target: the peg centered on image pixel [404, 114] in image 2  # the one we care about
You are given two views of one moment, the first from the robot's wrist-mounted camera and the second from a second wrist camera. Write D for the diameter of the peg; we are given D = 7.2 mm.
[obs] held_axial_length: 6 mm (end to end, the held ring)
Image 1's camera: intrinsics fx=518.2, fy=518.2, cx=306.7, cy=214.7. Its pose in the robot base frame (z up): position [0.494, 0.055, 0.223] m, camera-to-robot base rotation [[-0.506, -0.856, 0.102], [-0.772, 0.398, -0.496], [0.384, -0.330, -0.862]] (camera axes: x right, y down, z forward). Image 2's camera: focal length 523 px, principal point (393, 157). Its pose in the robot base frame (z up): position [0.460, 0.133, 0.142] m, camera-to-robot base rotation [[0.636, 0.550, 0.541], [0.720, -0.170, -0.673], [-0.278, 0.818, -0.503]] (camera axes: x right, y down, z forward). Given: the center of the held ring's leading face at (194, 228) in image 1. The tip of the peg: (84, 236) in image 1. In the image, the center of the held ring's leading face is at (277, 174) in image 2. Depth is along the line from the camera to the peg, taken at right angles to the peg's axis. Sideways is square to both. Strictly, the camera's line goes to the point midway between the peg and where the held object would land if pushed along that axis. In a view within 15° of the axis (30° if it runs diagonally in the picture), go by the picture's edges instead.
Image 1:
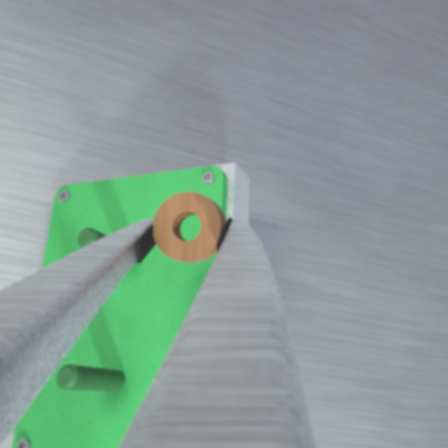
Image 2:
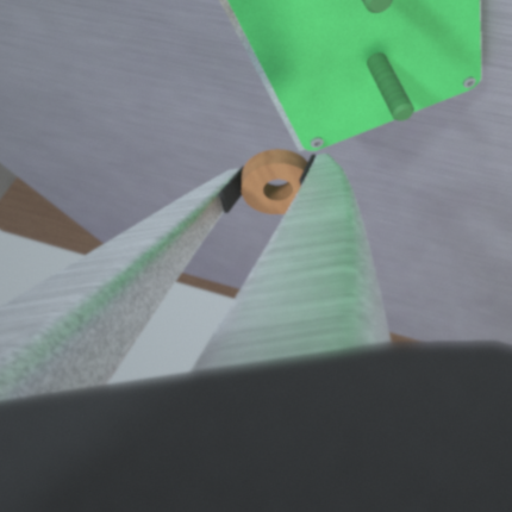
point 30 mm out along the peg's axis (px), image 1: (13, 203)
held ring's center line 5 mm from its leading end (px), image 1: (188, 226)
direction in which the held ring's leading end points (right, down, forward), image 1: [0.12, 0.14, 0.98]
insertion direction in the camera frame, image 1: [0.25, 0.34, 0.91]
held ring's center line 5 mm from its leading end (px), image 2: (277, 186)
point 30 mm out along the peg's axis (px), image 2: (444, 191)
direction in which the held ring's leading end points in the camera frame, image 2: [-0.19, -0.65, 0.74]
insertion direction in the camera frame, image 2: [-0.35, -0.74, 0.57]
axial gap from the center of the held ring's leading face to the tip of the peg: 6.0 mm
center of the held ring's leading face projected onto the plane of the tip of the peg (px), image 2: (272, 159)
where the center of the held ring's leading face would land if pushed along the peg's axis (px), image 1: (203, 235)
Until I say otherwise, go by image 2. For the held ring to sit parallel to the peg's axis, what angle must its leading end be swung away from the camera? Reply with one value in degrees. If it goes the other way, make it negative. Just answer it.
-13
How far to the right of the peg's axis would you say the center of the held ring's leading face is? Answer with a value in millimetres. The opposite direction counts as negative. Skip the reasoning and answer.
-41.3
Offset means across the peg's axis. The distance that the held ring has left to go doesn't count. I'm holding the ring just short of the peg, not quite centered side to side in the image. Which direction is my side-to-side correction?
Rightward.
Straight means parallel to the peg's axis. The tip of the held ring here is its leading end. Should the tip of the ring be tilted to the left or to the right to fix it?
The tip should be tilted to the left.
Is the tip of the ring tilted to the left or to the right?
The tip is tilted to the right.
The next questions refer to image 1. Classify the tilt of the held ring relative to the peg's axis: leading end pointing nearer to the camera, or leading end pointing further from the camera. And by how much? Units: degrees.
13° further
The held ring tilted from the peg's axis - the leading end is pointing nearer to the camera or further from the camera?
further
